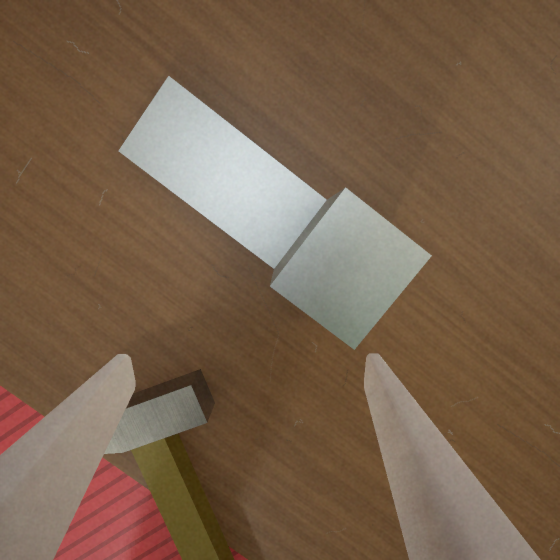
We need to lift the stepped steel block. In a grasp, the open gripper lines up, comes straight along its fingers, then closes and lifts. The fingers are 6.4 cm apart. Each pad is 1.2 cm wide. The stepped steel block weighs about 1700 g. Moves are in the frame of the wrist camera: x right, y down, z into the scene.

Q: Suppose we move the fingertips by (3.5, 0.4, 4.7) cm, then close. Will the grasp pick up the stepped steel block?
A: No

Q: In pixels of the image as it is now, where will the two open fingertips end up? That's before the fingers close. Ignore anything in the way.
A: (265, 352) and (424, 352)
